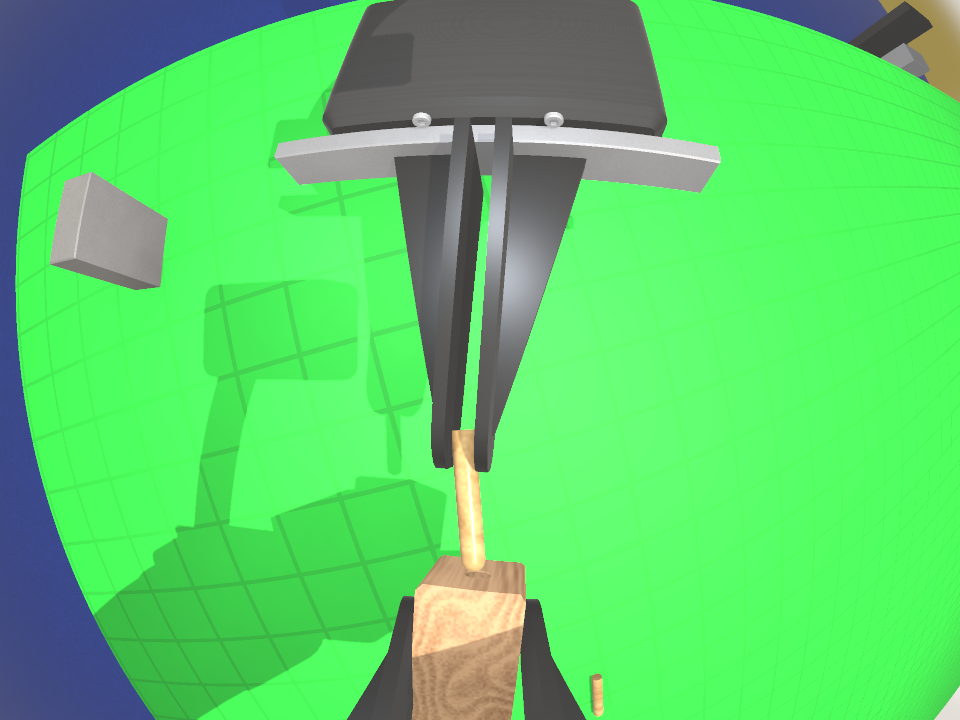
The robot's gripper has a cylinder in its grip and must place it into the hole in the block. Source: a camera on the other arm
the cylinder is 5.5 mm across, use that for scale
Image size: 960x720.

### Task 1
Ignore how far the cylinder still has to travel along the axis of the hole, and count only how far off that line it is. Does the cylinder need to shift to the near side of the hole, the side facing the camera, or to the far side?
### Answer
far
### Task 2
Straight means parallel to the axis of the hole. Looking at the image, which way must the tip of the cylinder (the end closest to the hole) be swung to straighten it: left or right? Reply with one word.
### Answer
left
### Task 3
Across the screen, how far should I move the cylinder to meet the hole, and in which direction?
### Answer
1.0 mm to the right
